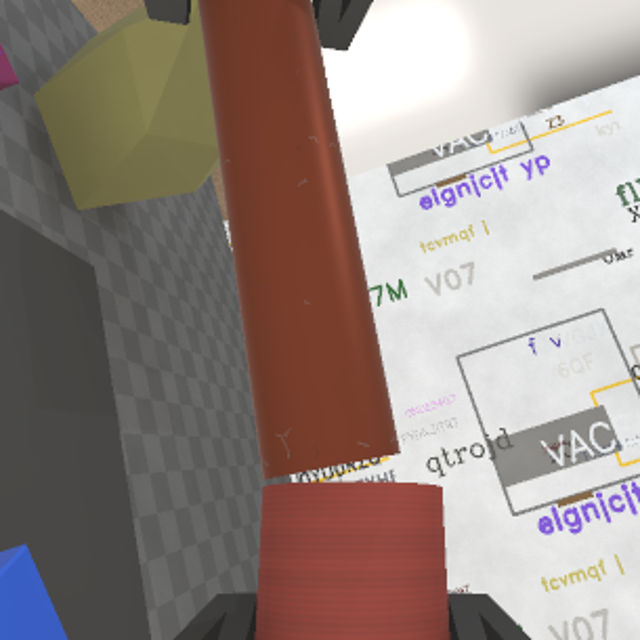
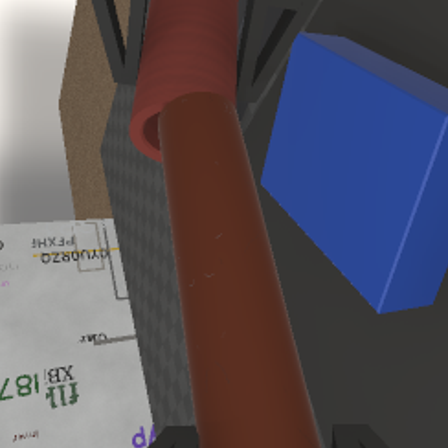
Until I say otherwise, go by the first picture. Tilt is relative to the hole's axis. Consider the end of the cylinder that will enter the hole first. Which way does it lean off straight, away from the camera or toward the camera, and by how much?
Away from the camera, 5°
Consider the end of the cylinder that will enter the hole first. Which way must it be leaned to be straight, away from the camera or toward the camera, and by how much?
Toward the camera, 5°
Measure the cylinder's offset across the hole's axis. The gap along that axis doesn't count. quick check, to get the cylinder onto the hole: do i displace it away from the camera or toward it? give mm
away from the camera, 5.6 mm
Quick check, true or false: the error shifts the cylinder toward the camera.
True
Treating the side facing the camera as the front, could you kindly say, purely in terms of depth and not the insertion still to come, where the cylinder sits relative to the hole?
In front of it
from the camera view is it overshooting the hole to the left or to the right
to the left
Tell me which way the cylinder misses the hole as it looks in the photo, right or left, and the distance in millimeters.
Left, 1.7 millimeters
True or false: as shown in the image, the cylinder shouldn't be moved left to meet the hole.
True
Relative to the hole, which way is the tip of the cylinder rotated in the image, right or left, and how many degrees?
Right, 10 degrees
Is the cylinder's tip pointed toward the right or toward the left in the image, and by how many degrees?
Toward the right, 10°
